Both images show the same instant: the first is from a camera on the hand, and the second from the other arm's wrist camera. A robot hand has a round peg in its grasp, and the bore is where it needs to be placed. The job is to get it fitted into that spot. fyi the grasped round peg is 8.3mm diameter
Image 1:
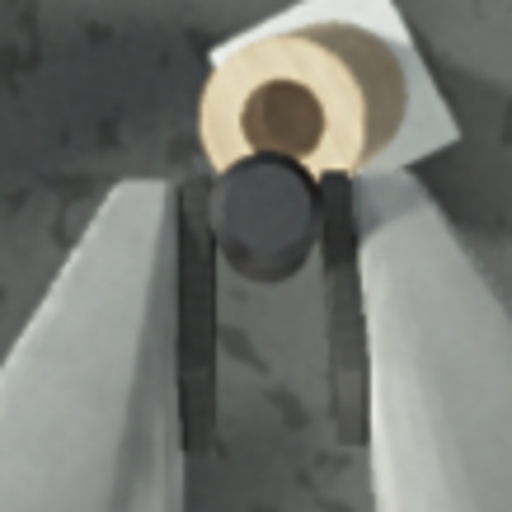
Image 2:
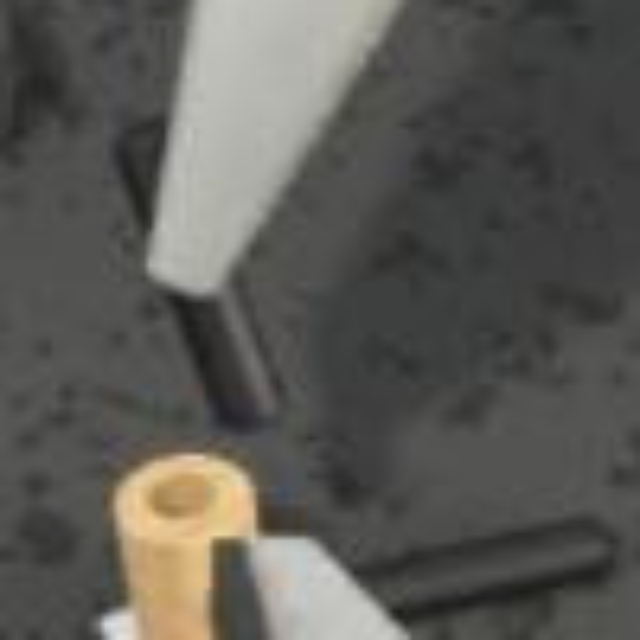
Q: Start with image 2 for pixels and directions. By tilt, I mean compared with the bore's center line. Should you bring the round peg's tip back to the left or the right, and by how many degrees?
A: The left, 13°
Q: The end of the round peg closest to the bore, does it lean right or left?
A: It leans right.
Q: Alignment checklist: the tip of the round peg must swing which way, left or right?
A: left
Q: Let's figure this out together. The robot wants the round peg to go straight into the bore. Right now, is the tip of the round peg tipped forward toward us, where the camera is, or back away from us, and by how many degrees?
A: Forward toward us, 16 degrees.
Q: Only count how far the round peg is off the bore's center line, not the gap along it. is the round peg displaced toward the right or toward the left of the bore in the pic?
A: toward the right
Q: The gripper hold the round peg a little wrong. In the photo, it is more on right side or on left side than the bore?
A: Right side
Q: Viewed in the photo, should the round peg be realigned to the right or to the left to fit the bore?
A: Left
